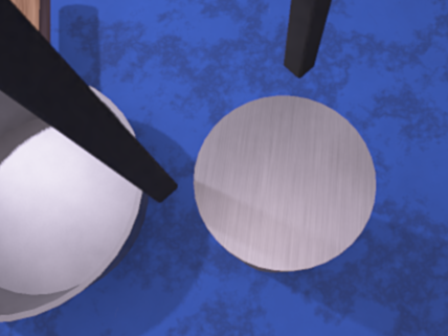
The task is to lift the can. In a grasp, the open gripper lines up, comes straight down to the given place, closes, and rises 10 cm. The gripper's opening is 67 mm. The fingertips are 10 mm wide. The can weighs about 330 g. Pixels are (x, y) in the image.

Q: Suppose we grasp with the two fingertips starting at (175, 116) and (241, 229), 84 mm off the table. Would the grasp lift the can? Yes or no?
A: No
